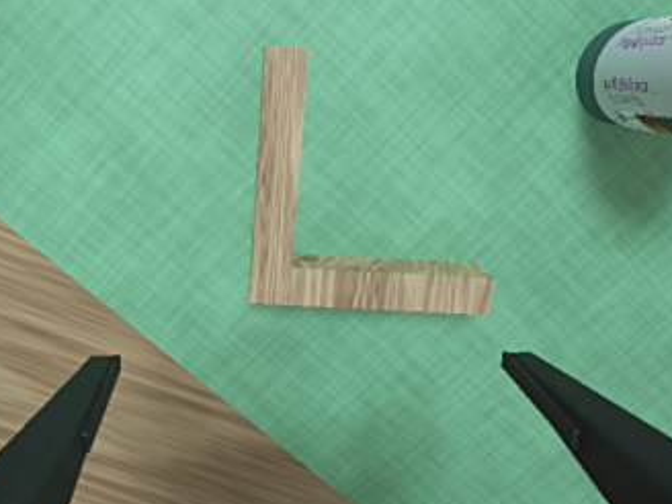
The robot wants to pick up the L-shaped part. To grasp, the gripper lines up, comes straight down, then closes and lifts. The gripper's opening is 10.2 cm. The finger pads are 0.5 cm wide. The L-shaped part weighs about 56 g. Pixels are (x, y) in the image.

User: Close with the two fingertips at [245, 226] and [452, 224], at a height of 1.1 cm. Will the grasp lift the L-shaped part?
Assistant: Yes
